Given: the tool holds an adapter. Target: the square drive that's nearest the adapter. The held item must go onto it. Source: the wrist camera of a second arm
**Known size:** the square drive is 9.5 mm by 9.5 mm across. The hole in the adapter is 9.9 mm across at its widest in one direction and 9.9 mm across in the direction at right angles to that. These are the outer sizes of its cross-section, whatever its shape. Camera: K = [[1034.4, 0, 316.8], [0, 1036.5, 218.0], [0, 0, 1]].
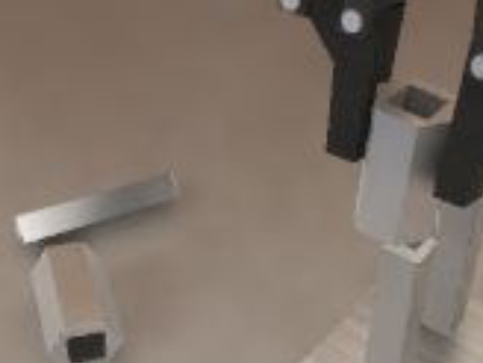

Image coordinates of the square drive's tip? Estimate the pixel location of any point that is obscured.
(411, 238)
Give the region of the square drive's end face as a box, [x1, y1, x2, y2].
[387, 222, 434, 254]
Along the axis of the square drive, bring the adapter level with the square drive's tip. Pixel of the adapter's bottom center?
(390, 232)
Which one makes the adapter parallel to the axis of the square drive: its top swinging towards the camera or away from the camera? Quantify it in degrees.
towards, 3°
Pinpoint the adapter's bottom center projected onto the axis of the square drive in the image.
(413, 226)
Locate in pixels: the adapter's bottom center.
(392, 220)
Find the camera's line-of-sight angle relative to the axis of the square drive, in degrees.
49°
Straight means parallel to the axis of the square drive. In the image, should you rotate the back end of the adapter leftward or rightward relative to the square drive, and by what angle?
Leftward, 2°
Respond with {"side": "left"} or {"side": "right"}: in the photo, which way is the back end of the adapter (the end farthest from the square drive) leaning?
{"side": "right"}
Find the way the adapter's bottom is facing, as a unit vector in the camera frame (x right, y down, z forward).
[-0.12, 0.78, 0.61]
